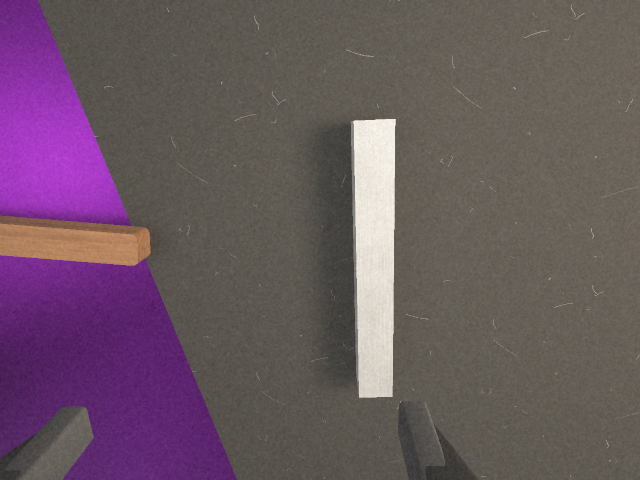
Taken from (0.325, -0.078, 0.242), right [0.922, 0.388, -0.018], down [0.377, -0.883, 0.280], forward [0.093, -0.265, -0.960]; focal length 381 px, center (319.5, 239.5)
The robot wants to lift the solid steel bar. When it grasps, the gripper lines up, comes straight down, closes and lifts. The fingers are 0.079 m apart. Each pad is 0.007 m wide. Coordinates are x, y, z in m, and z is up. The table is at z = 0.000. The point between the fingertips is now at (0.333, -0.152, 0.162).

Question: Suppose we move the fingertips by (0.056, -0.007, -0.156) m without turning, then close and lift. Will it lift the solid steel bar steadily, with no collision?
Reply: Yes

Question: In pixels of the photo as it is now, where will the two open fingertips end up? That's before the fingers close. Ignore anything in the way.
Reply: (309, 285) and (428, 282)

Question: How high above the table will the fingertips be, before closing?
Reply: 0.005 m

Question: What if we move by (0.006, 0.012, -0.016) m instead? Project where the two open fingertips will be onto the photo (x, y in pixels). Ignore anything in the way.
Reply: (150, 358) and (423, 353)

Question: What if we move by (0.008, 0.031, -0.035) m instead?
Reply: (199, 279) and (443, 273)

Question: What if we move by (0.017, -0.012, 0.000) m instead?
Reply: (142, 477) and (436, 474)

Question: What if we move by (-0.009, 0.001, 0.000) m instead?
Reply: (59, 408) and (368, 404)
